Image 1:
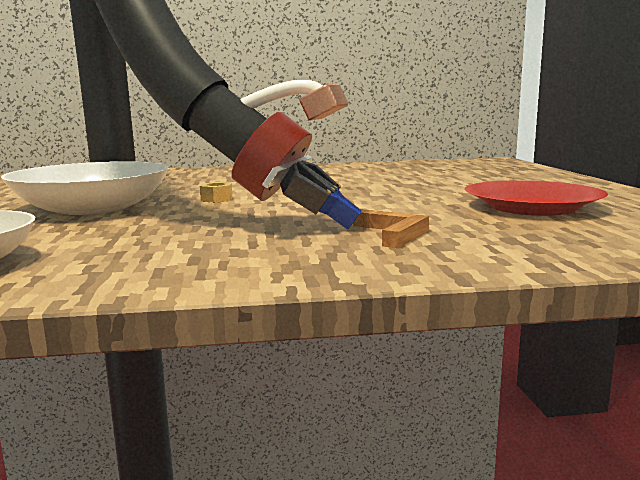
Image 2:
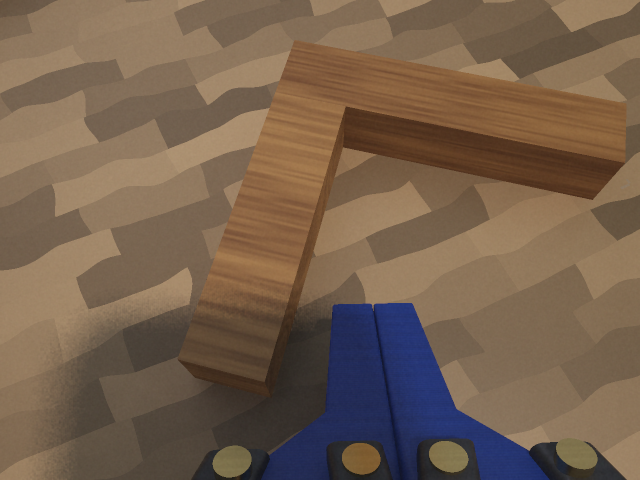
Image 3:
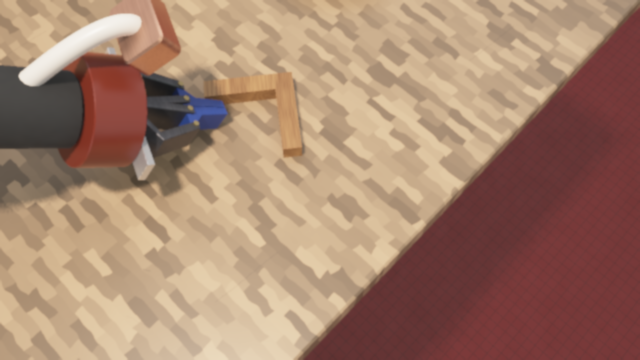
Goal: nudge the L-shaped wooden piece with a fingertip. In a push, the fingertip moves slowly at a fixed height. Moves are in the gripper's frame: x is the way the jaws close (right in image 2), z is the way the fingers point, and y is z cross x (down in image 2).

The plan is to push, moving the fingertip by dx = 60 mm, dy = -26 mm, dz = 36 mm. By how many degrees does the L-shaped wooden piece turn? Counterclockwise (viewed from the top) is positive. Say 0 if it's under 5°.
9
